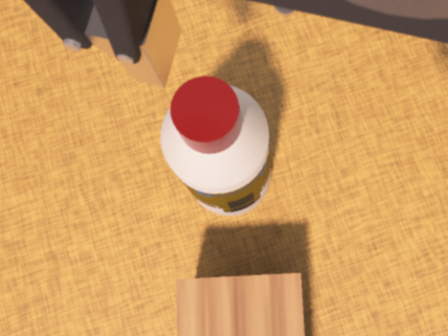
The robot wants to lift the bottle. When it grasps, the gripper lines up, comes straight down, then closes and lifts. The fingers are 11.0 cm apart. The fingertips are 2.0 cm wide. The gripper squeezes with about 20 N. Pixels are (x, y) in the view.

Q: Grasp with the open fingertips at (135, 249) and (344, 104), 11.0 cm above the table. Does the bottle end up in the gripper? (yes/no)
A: no
